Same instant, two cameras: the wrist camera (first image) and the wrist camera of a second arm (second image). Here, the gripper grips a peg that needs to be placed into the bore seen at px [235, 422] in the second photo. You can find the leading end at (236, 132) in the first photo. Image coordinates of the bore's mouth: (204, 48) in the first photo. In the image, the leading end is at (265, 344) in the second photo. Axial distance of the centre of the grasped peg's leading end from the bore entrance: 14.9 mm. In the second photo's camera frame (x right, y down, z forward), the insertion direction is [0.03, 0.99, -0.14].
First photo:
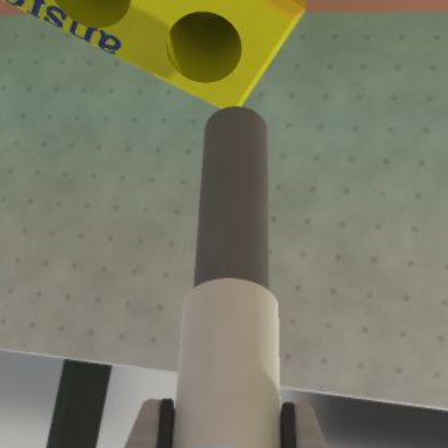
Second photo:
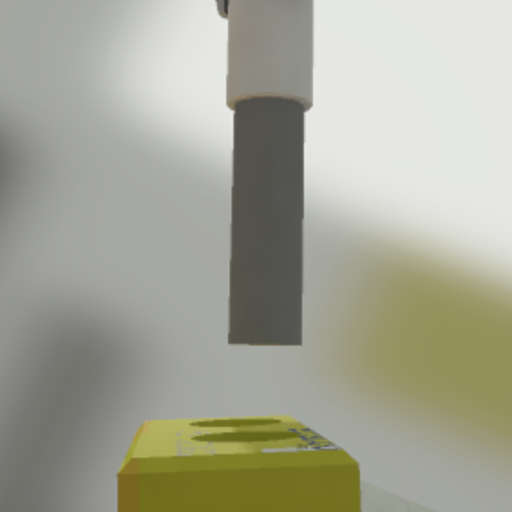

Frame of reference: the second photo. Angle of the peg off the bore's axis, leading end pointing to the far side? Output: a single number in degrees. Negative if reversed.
-1

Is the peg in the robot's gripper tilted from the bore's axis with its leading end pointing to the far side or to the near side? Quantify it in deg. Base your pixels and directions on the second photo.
near side, 1°

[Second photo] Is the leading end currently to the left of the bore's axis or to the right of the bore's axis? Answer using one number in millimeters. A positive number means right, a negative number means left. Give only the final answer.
6

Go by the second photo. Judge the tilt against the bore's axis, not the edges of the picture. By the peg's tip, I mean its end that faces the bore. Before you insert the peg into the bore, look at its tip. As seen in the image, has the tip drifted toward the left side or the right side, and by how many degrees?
The left side, 3 degrees

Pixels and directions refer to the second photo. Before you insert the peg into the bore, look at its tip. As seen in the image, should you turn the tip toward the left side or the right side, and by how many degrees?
The right side, 3 degrees

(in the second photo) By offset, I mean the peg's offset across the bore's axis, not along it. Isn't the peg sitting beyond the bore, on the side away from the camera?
Yes

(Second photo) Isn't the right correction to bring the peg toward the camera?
Yes
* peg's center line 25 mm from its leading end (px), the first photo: (233, 207)
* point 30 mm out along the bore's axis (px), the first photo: (198, 125)
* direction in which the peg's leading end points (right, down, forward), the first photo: [0.03, -0.84, 0.53]
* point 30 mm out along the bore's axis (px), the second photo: (231, 270)
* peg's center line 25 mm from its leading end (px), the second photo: (267, 228)
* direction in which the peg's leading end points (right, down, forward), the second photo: [-0.02, 0.99, -0.17]
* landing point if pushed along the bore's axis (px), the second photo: (267, 416)
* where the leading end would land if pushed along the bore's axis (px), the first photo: (236, 96)
